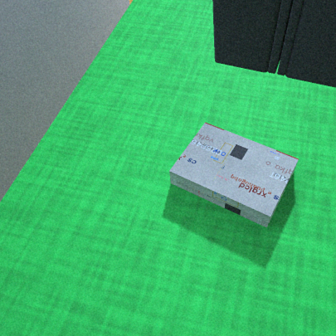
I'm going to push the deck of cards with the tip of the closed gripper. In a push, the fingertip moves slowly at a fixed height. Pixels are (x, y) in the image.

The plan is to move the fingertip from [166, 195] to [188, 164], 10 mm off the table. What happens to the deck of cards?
It slides, and turns clockwise by about 20° (seen from above).
